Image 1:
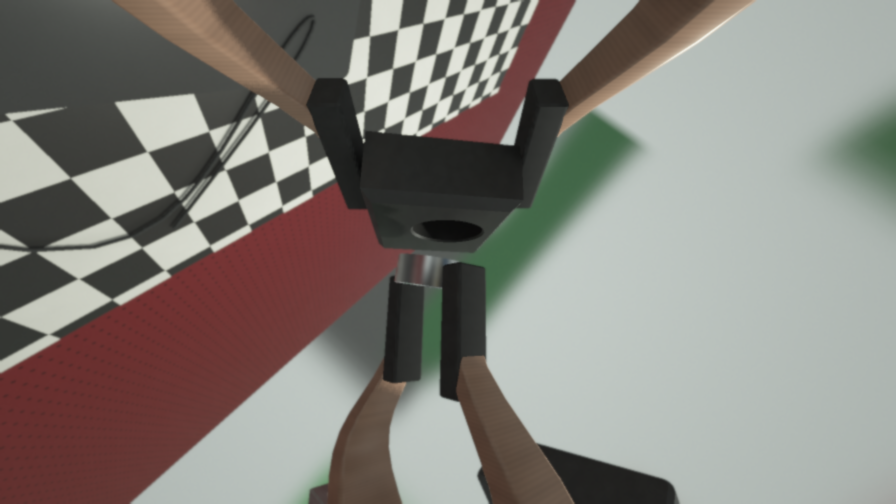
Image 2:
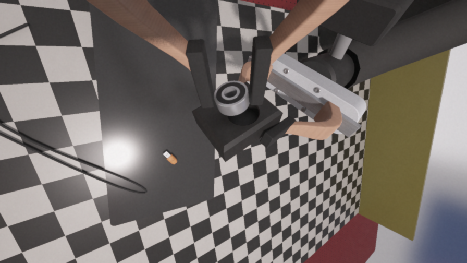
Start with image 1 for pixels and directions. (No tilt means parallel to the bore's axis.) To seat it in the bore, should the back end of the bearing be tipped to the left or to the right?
right
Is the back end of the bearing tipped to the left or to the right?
left
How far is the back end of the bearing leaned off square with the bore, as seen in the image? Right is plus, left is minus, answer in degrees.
-7°
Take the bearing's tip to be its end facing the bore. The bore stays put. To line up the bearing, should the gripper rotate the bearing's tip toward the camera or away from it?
Rotate the tip 7° away from the camera.
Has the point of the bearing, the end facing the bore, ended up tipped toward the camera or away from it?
Toward the camera
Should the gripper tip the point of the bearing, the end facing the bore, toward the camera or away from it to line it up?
Away from it
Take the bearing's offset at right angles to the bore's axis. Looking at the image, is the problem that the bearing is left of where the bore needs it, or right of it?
It's left of it.
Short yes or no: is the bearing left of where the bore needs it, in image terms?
Yes
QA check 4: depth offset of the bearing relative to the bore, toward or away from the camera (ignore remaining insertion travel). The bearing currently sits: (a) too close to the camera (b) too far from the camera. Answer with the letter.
b
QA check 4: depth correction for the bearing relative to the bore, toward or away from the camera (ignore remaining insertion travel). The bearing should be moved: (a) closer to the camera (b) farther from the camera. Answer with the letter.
a
